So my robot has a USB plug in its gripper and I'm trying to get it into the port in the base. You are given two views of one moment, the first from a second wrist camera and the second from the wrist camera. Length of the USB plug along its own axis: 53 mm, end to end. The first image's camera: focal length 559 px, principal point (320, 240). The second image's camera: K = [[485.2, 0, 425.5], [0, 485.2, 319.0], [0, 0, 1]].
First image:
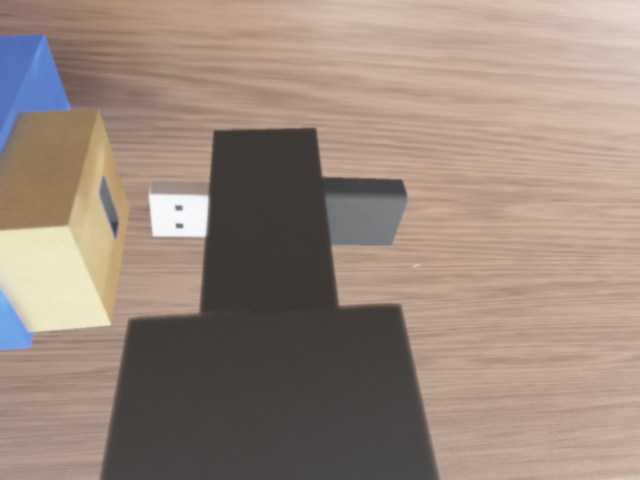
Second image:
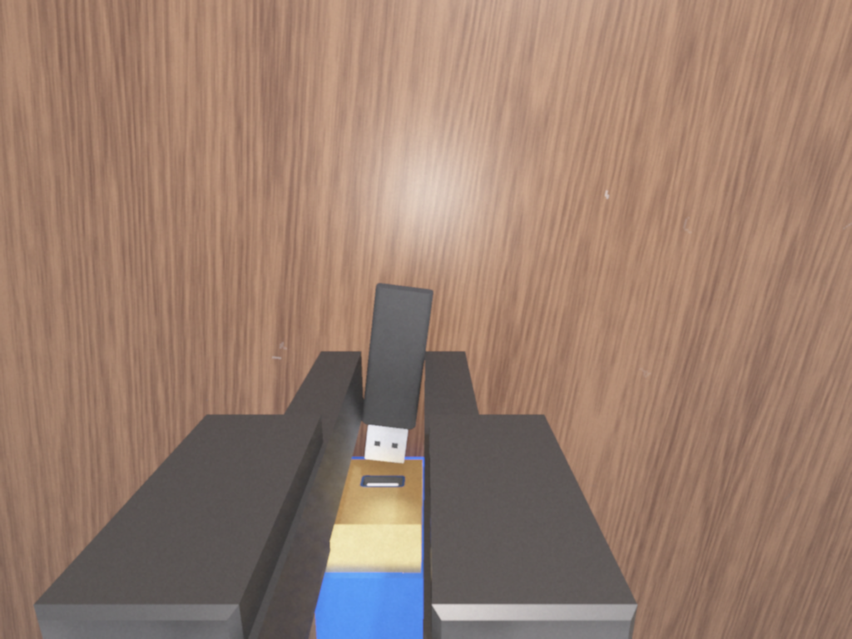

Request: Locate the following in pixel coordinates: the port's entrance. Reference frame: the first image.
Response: (109, 208)
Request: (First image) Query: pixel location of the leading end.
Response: (151, 209)
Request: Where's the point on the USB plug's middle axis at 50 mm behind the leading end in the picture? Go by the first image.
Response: (381, 213)
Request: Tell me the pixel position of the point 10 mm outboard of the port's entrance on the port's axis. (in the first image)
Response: (158, 205)
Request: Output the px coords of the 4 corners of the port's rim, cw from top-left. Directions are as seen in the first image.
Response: (103, 178), (118, 221), (115, 237), (99, 194)
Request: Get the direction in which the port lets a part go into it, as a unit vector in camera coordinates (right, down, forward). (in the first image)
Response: [-0.99, 0.07, -0.10]
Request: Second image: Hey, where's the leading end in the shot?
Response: (384, 457)
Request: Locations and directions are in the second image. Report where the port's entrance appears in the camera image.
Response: (382, 481)
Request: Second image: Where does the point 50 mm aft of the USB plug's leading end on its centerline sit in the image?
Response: (403, 300)
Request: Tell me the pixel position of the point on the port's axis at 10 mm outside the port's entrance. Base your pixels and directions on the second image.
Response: (382, 452)
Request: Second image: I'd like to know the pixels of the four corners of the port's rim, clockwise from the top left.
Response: (364, 476), (402, 476), (402, 485), (362, 485)
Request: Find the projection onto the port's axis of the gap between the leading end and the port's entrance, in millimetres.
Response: 8.4 mm
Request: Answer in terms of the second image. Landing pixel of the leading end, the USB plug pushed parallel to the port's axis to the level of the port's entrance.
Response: (385, 481)
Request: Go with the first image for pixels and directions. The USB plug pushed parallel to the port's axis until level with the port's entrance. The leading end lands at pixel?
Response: (110, 211)
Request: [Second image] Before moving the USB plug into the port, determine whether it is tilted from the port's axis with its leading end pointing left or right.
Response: left
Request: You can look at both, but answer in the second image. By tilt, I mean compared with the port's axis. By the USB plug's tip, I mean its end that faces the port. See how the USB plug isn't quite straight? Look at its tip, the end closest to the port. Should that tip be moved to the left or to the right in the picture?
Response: Right
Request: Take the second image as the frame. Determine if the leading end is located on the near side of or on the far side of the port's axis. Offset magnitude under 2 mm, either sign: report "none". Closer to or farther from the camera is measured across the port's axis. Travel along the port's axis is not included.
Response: none
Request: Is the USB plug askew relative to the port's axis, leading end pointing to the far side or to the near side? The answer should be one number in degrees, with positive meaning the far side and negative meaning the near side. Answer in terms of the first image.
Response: -5.4
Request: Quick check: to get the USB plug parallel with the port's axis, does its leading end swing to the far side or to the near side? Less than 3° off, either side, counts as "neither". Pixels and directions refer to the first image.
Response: far side
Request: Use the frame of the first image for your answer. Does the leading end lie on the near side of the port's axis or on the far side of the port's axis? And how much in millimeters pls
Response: far side, 0.3 mm
